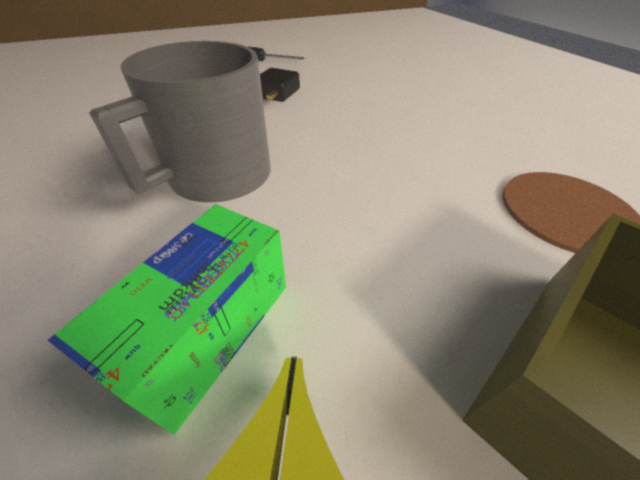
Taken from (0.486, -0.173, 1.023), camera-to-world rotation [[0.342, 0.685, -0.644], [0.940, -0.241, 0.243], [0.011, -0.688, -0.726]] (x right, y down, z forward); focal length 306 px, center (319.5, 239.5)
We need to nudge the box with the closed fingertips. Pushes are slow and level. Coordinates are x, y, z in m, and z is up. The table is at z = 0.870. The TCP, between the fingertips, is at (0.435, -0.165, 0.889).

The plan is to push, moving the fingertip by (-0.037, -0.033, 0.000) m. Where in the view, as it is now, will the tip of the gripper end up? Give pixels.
(206, 317)

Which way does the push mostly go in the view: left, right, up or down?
left

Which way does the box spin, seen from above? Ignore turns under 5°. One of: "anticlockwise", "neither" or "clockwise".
neither
